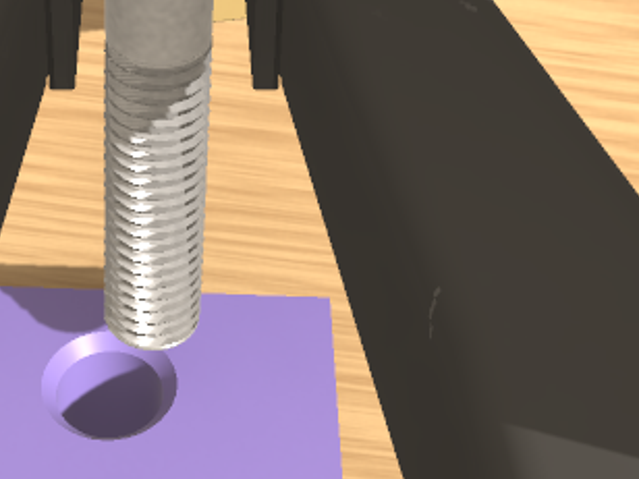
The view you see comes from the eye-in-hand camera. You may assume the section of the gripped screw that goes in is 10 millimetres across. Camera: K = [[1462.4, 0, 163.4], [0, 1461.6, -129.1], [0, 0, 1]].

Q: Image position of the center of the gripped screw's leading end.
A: [152, 316]
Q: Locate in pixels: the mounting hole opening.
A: [109, 383]
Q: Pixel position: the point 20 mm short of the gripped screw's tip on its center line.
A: [155, 165]
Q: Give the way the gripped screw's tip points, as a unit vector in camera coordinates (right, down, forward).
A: [-0.02, 0.87, 0.49]
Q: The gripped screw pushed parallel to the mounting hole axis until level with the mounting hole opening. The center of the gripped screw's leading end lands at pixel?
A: [152, 361]
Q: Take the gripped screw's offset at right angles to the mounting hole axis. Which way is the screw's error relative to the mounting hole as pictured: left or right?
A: Right
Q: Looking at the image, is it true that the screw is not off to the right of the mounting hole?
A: No
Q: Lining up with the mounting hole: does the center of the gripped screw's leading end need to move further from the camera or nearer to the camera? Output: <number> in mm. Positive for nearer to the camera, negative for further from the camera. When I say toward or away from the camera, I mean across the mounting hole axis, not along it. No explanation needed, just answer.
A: 2.7
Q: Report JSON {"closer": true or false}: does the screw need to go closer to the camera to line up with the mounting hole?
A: {"closer": true}
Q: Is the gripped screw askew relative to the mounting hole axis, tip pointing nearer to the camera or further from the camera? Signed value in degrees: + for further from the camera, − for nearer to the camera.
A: -1
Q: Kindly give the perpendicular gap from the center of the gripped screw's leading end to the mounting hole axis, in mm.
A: 5.3
